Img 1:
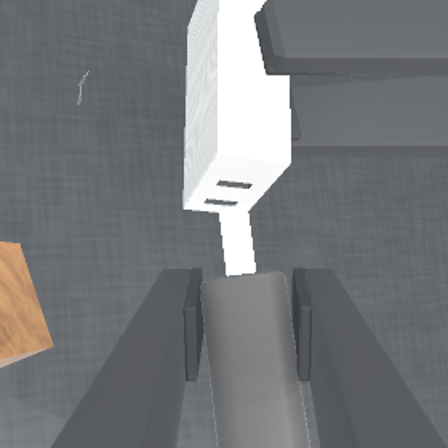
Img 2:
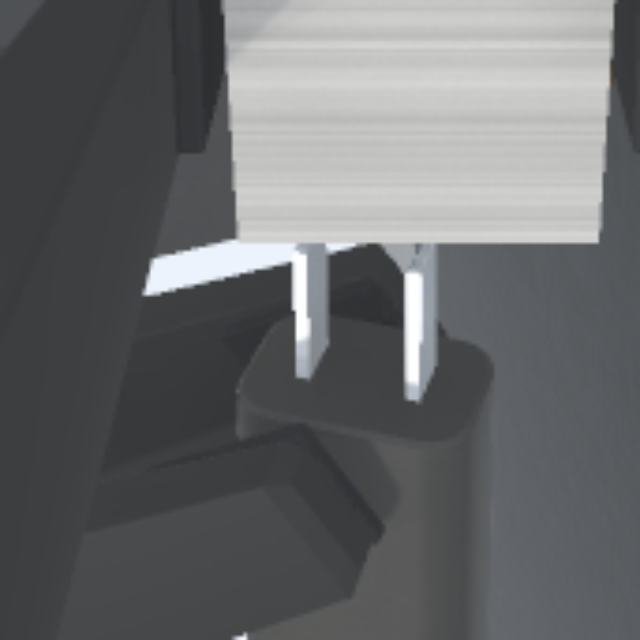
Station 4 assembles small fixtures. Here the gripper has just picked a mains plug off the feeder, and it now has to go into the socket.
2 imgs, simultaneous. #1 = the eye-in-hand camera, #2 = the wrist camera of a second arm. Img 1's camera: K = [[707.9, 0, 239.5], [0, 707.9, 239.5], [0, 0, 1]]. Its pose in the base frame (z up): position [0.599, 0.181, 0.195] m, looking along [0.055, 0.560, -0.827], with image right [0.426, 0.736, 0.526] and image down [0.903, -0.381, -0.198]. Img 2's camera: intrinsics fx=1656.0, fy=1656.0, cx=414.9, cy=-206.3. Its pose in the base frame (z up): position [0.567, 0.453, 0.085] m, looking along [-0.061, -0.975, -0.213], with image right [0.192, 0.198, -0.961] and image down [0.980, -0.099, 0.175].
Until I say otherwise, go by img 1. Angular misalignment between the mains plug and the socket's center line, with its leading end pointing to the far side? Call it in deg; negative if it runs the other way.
-2

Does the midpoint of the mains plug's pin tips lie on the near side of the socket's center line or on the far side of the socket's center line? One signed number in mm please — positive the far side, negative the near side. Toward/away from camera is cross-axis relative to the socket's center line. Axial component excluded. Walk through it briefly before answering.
Img 1: leading end at [233, 214], socket at [227, 193]
Img 2: leading end at [365, 244], socket at [457, 186]
Let g be the gap along the axis, d the offset away from img 1's camera, and s the offset to the right in img 1
s ≈ 1.4 mm
In img 1 it looks 4.8 mm out along the axis: 0.93 g + 0.36 d = 4.8
In img 2 it looks -9.8 mm across the axis (right is positive): 0.97 d - 0.23 s = -9.8
Solving: g = 8.9 mm, d = -9.8 mm
Answer: -9.8

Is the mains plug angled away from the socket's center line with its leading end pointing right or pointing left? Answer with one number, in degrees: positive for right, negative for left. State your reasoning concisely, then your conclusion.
Leading end at [233, 214]
50 mm back along its center line: [261, 438]
If it were straight, that would be at [232, 440]
The difference has a component of 29.3 px right
At about 4.76 px/mm, that's 29.3 / 4.76 = 6.2 mm
Its rear end leans asin(6.2 / 50) = 7° that way, so its leading end points left
Answer: -7

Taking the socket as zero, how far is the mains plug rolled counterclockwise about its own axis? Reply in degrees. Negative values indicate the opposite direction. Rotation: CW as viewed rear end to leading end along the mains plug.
17
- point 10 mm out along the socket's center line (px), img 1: [227, 232]
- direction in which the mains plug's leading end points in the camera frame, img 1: [-0.12, -0.96, 0.26]
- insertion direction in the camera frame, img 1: [0.00, -0.95, 0.30]
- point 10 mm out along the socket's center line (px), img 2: [456, 259]
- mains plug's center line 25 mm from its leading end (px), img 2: [367, 432]
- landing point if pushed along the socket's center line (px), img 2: [364, 178]
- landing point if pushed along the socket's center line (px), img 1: [233, 178]

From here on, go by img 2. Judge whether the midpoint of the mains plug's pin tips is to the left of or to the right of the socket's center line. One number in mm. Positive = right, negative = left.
-9.8
